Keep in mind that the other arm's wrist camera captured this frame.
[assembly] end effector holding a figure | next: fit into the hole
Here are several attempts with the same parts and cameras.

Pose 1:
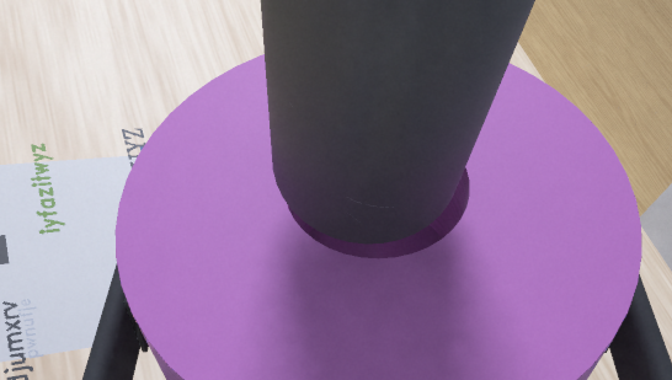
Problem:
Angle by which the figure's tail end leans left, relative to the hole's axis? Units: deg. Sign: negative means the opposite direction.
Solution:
-4.4

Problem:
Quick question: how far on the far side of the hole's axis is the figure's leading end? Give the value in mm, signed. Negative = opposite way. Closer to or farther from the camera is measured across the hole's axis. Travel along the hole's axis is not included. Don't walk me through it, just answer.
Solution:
-1.4

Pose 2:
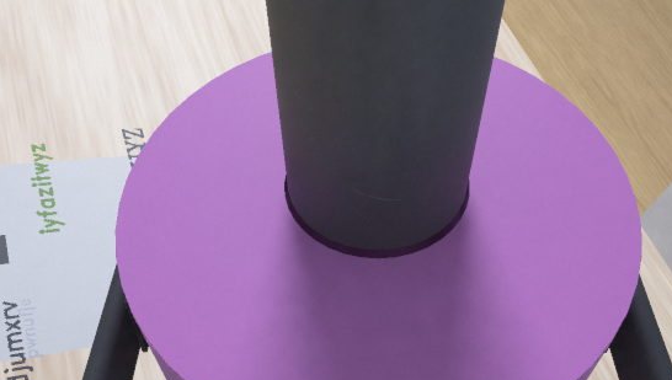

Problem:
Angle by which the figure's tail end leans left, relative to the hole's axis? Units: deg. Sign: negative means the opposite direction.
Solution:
0.0

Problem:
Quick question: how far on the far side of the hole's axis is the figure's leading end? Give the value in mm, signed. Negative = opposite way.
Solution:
0.0

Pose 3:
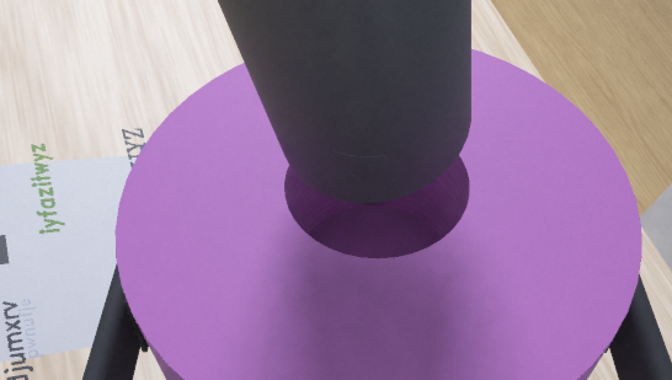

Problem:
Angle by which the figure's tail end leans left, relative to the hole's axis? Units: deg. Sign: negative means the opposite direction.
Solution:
+8.3

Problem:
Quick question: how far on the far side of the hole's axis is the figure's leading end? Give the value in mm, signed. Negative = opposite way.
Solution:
+2.0

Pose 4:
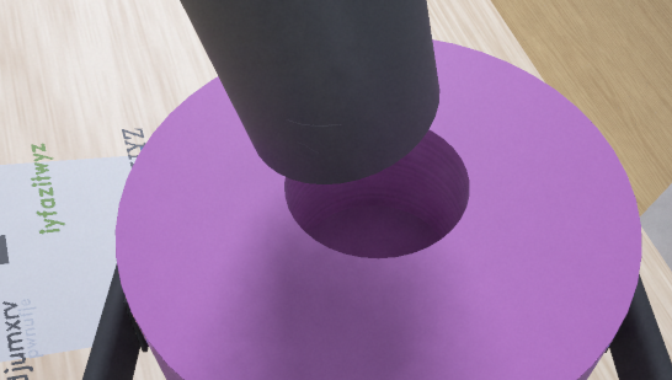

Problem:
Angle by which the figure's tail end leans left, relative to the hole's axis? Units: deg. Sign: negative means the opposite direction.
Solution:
+11.9

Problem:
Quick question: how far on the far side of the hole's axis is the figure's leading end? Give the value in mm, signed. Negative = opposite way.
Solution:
+2.5

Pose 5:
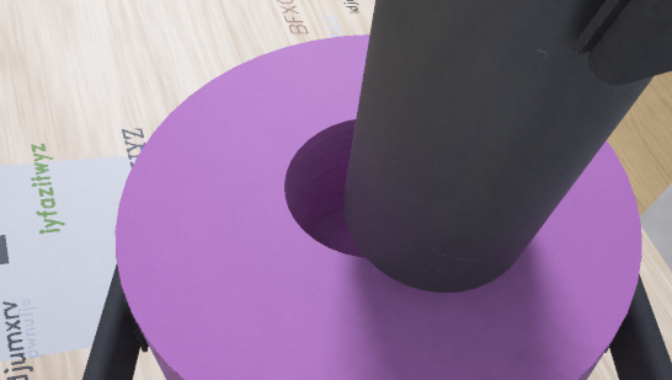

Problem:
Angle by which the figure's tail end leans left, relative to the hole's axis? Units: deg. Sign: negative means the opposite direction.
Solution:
-6.5

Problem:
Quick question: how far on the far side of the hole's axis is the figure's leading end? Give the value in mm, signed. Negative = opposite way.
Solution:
-6.2

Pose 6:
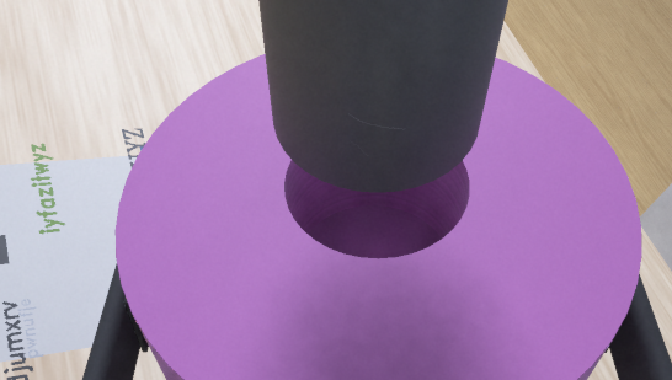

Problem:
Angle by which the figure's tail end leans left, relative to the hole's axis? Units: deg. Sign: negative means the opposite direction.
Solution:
-0.8

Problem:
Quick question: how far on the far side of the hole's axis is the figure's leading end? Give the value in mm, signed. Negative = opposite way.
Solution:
-2.5

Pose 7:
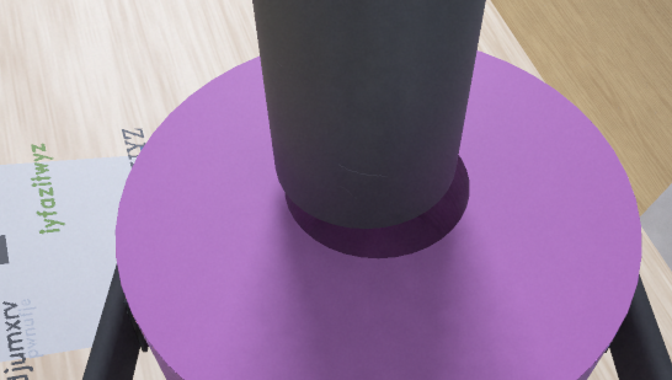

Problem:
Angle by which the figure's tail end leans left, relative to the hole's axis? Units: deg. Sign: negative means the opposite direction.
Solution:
0.0

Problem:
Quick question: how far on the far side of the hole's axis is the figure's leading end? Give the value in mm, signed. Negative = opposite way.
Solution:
+1.6

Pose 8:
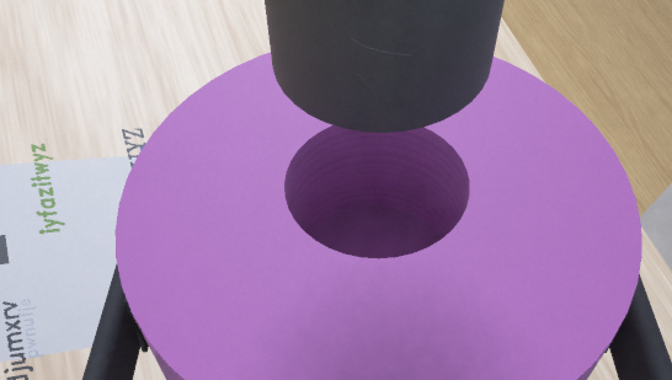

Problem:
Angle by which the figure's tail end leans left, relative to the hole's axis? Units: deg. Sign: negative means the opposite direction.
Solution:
+0.1

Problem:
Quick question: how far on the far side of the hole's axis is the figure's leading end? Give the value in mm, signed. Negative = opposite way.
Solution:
-0.2
